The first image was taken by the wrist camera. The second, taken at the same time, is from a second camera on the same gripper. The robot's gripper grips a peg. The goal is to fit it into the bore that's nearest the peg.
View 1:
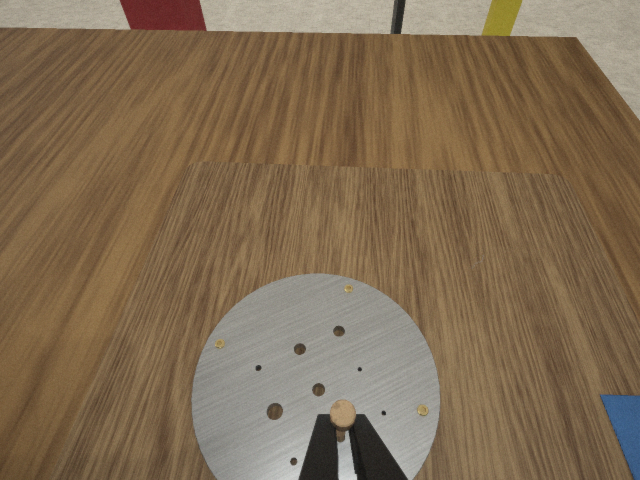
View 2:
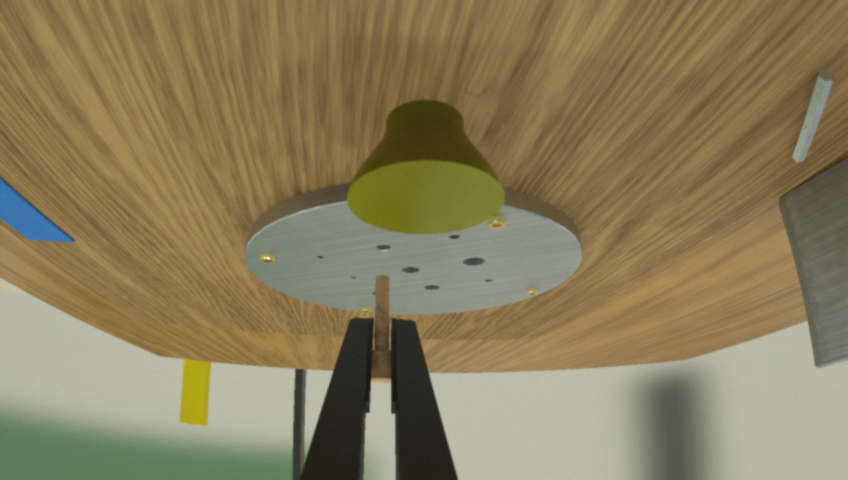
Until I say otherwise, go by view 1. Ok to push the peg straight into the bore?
Yes. It's lined up and straight, so push it straight in.
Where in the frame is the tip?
(340, 431)
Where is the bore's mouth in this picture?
(340, 436)
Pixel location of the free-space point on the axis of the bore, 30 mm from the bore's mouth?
(342, 419)
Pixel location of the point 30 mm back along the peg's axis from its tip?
(343, 412)
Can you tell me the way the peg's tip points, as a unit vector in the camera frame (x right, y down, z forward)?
[0.02, 0.62, 0.78]
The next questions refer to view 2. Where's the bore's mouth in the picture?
(383, 247)
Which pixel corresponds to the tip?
(382, 276)
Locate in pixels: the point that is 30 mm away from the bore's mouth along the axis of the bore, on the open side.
(381, 347)
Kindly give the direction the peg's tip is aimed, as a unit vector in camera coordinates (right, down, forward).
[-0.01, -0.92, 0.39]
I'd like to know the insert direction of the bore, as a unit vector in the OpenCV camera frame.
[-0.01, -0.92, 0.39]
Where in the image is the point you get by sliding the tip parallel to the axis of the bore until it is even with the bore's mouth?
(383, 247)
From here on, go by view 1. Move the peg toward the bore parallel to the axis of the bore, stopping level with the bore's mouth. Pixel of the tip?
(340, 436)
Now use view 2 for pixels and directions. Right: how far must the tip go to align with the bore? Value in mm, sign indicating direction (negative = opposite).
0.0
